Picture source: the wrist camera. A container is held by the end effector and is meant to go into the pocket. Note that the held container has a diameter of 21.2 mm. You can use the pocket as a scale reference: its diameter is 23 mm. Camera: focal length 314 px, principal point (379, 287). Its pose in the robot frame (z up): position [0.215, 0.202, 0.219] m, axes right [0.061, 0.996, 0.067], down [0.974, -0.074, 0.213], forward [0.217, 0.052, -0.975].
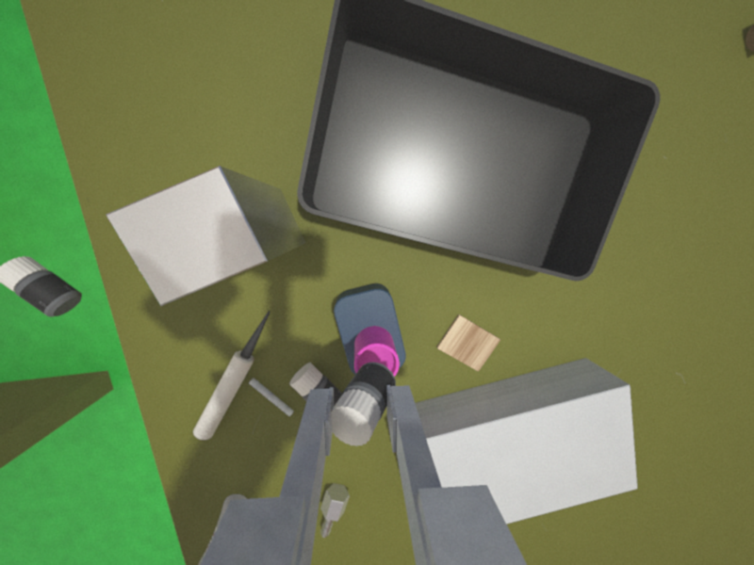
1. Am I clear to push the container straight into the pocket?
No. Swing the container's tail end 24° right and 4° to the near side, pivoting on its leading end. Shift the container 0.8 mm to the far side. Then slide it straight in.

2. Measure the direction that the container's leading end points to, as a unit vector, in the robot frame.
[-0.09, 0.40, -0.91]

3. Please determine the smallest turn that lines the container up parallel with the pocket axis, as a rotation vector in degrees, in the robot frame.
[-23, -5, 0]

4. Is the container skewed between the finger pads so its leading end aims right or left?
right

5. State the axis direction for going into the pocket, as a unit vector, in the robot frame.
[0.00, 0.00, -1.00]
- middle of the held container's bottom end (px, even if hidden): (377, 377)
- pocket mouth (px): (376, 365)
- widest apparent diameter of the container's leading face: 33 px
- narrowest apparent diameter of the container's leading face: 25 px
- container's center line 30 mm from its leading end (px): (355, 415)
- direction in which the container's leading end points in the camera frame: [0.33, -0.31, 0.89]
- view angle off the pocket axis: 27°
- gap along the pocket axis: 16.2 mm
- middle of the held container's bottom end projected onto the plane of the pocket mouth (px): (376, 363)
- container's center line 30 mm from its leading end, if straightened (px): (382, 411)
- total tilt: 24°
